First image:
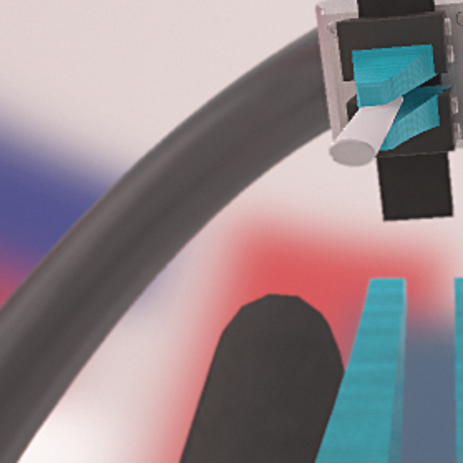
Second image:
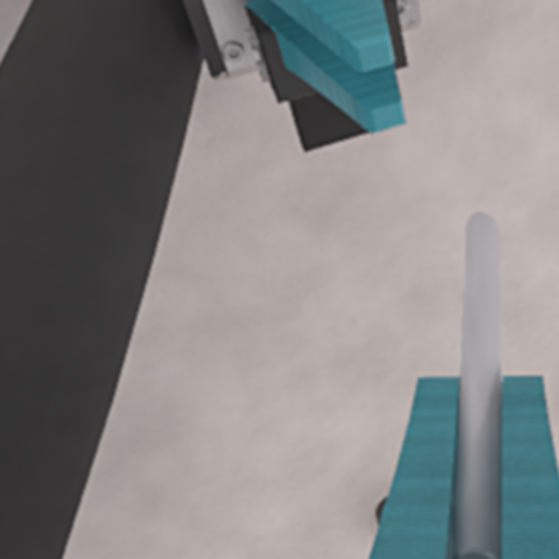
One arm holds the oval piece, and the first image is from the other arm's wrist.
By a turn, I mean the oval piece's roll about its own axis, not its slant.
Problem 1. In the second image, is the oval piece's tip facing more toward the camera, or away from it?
away

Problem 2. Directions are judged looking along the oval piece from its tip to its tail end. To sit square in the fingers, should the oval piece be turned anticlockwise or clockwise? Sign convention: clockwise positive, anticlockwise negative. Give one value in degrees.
-10

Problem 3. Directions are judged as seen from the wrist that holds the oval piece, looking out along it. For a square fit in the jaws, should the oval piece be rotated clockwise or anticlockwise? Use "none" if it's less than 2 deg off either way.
clockwise

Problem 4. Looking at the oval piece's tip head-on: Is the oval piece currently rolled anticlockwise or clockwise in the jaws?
clockwise
